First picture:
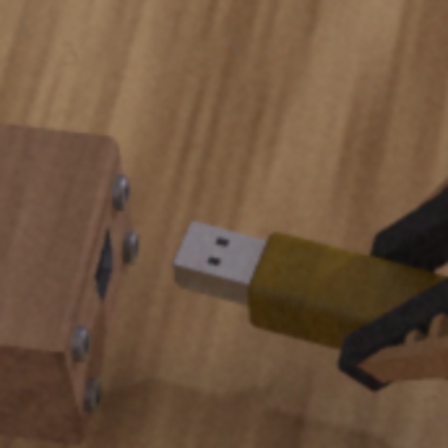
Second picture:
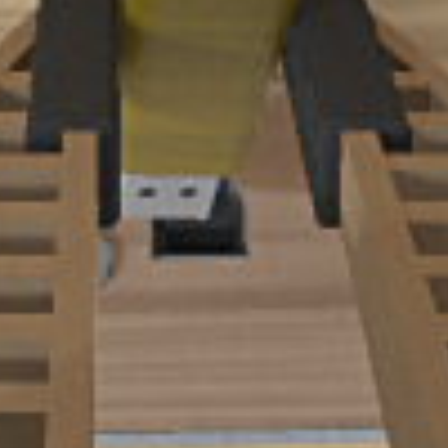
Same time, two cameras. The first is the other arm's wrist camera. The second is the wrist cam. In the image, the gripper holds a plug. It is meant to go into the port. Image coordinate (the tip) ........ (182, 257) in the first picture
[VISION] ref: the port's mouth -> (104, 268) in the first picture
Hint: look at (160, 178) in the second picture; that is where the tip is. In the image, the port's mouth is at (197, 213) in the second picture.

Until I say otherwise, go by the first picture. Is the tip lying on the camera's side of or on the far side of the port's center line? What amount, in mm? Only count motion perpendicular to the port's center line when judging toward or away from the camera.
0.8 mm to the far side
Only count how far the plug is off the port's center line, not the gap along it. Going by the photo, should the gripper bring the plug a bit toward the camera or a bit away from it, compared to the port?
A bit toward the camera, 0.8 mm.
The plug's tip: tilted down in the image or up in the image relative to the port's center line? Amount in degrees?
7.5° up
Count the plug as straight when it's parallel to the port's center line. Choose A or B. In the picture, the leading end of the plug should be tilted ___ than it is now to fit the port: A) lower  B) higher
A
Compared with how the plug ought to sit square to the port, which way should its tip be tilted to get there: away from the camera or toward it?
Toward it
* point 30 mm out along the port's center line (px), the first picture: (307, 294)
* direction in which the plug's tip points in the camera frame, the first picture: [-0.95, -0.28, 0.13]
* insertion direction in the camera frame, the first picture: [-0.99, -0.14, 0.08]
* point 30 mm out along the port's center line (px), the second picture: (182, 72)
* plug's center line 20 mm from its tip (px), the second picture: (184, 77)
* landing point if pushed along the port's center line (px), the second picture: (167, 225)
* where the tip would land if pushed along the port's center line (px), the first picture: (107, 248)
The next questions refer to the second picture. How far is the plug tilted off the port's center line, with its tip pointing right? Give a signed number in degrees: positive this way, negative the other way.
-8.8
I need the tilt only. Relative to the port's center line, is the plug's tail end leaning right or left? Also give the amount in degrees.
8.8° right
